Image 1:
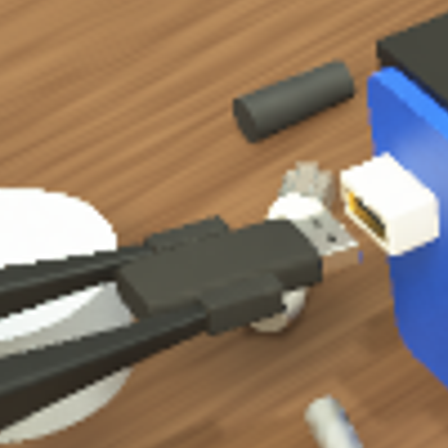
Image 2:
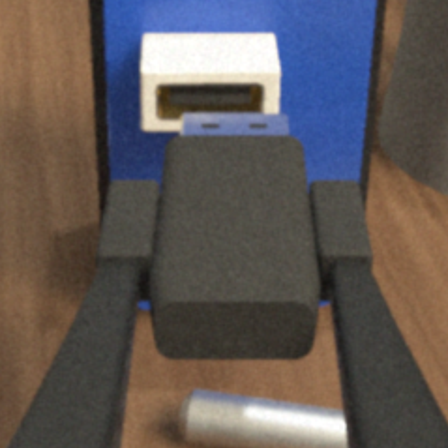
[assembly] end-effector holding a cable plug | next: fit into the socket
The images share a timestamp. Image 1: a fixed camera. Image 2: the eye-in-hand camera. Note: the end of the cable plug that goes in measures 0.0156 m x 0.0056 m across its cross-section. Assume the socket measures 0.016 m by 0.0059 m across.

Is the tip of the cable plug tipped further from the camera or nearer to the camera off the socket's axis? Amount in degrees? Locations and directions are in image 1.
Further, 2 degrees
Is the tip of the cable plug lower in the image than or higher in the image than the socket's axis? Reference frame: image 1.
Lower
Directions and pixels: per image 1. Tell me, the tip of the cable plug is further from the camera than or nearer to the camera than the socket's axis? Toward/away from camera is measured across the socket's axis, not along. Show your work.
Image 1: tip at (343, 236), socket at (366, 215)
Image 2: tip at (234, 129), socket at (210, 101)
Let g be the gap along the axis, d the offset away from image 1's camera, and s the offset downward in image 1
s ≈ 2.2 mm
In image 1 it looks 6.4 mm out along the axis: 0.94 g + 0.35 d = 6.4
In image 2 it looks 3.4 mm across the axis (right is positive): -0.81 d + 0.59 s = 3.4
Solving: g = 7.8 mm, d = -2.6 mm
Answer: Nearer
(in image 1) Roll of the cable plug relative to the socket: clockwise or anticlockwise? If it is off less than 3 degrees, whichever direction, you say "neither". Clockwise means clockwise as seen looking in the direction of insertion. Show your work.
Across its tip, its midline runs from (343, 225) to (343, 247)
Matched to the socket, that would run from (343, 225) to (343, 246)
So it's rolled about 1° anticlockwise
Answer: neither
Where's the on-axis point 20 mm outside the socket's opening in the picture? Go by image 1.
(286, 249)
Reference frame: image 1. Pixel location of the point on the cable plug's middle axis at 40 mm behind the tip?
(173, 287)
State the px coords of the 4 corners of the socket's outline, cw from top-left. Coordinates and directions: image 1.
(346, 187), (383, 221), (386, 243), (349, 208)
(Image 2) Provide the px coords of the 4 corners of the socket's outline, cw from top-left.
(157, 85), (262, 84), (261, 117), (158, 118)
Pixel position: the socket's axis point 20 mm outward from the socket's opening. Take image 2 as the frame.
(213, 175)
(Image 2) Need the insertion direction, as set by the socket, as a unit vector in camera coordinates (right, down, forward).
[-0.04, -0.52, 0.85]
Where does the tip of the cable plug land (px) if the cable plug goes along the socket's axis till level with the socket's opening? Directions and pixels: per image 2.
(232, 102)
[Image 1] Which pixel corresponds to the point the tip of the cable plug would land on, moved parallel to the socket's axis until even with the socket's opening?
(374, 222)
